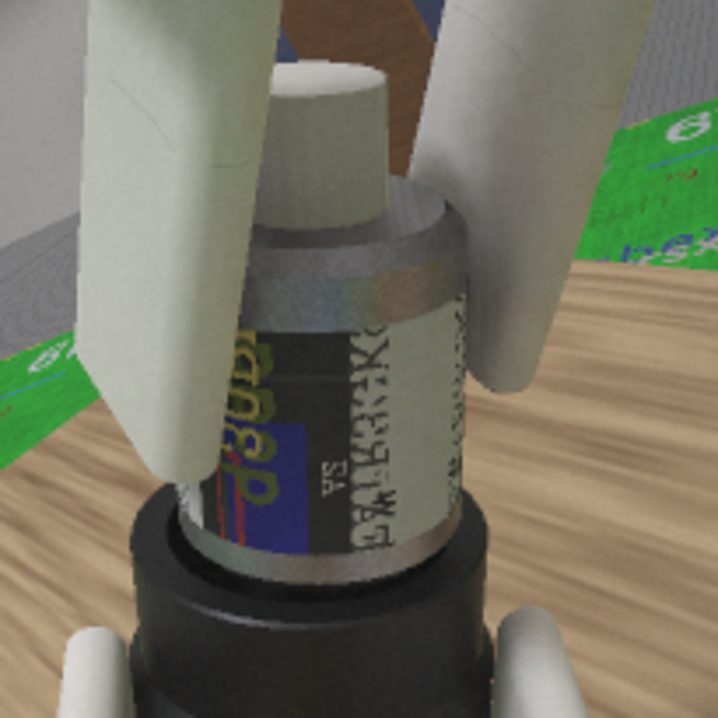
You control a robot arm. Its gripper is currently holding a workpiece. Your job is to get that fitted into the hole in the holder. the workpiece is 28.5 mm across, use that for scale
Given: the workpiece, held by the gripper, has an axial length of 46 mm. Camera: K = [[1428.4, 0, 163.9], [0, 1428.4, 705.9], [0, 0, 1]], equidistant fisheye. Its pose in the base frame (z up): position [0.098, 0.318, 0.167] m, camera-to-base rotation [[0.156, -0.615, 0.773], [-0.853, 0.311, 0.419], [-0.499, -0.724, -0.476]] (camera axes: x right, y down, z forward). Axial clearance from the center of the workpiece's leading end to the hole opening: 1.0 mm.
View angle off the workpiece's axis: 59 degrees
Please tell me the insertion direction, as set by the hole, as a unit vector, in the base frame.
[0.00, 0.44, -0.90]
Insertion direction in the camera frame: [0.07, 0.79, 0.61]
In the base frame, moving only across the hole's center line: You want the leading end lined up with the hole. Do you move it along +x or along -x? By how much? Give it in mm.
+x, 1.8 mm
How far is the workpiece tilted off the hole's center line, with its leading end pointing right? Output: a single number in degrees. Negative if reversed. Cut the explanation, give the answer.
0
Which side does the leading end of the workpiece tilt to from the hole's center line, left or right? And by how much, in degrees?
0 degrees
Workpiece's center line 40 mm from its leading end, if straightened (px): (309, 143)
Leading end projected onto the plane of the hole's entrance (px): (320, 532)
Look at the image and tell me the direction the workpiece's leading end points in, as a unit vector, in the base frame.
[0.00, 0.44, -0.90]
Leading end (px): (319, 524)
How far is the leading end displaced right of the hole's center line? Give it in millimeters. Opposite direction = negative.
1.1
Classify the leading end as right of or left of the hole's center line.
Right
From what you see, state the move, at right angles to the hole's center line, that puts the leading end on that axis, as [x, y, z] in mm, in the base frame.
[1.8, 1.2, 0.6]
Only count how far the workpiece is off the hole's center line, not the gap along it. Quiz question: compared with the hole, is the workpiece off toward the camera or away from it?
Toward it
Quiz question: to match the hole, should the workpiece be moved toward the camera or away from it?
Away from it
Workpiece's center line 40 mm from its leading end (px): (308, 143)
